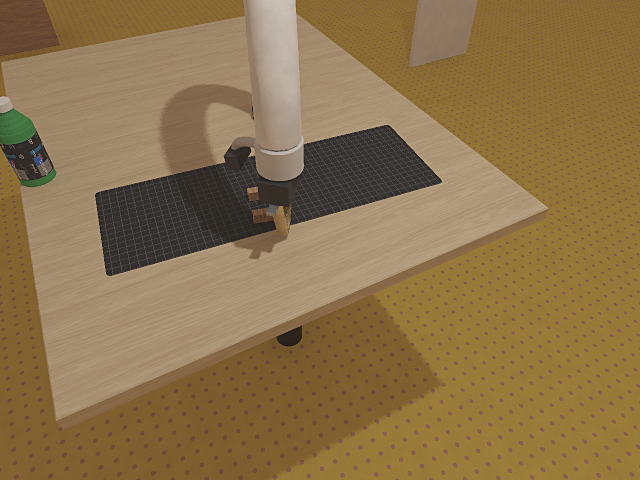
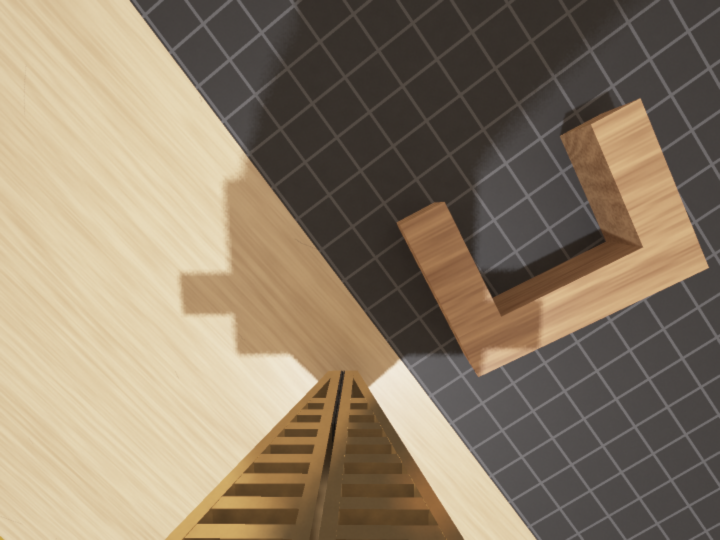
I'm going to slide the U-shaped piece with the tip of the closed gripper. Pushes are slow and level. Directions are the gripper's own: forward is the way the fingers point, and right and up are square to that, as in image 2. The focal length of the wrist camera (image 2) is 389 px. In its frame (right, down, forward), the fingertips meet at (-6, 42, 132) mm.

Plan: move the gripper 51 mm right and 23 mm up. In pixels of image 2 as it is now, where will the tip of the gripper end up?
(497, 327)

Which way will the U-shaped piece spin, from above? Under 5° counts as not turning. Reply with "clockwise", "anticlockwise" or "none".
anticlockwise

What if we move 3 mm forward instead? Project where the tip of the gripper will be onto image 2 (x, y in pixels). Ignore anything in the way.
(344, 389)
